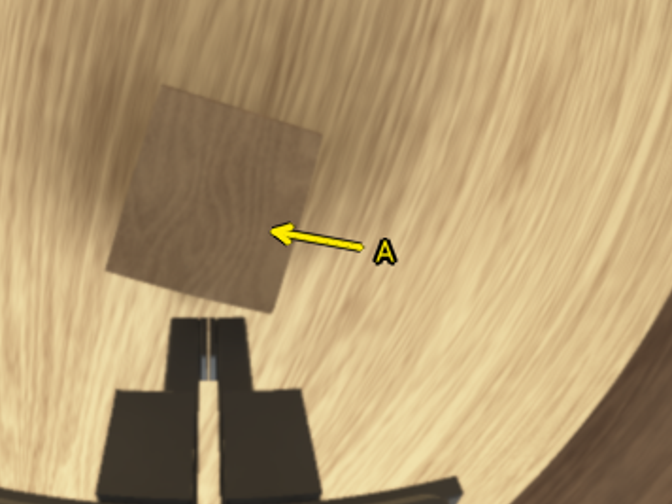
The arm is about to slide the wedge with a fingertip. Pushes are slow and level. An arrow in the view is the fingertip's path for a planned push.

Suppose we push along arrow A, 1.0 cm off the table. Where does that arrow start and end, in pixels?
From [359, 247] to [274, 231]

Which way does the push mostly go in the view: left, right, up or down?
left

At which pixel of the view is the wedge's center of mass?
[209, 215]

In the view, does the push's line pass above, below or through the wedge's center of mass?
Through it

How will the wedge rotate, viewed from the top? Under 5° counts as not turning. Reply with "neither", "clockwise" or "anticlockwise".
neither
